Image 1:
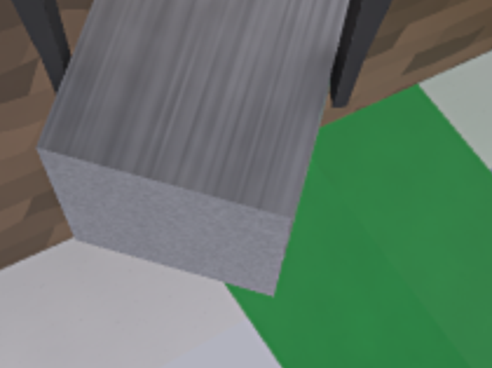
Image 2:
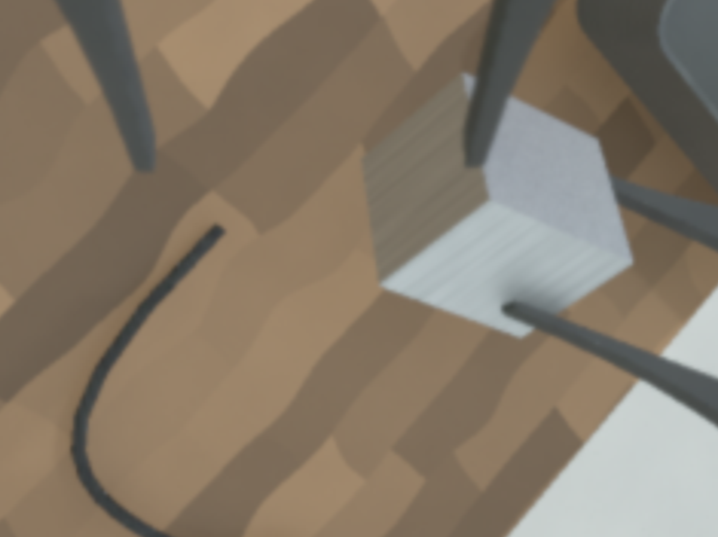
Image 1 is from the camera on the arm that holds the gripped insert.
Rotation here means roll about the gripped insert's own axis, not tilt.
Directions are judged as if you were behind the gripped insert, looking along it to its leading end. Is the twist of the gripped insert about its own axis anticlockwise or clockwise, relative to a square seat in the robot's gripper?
clockwise
